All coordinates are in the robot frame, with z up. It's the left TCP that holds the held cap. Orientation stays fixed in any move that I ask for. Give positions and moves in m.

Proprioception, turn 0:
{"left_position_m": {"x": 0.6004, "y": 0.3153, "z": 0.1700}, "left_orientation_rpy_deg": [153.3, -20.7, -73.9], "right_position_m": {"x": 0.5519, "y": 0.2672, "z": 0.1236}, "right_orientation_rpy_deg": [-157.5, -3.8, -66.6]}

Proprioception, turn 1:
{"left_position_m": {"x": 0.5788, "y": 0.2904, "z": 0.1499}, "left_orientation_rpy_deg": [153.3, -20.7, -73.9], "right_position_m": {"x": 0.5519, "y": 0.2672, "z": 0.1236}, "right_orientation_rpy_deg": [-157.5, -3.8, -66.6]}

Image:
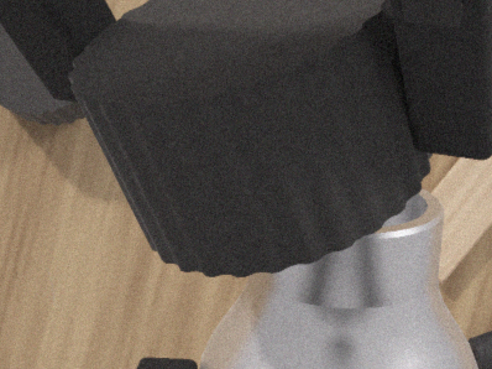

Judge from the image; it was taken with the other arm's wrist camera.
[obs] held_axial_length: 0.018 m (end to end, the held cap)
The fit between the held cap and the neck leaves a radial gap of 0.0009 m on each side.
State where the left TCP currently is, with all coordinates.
{"x": 0.5788, "y": 0.2904, "z": 0.1499}

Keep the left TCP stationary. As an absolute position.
{"x": 0.5788, "y": 0.2904, "z": 0.1499}
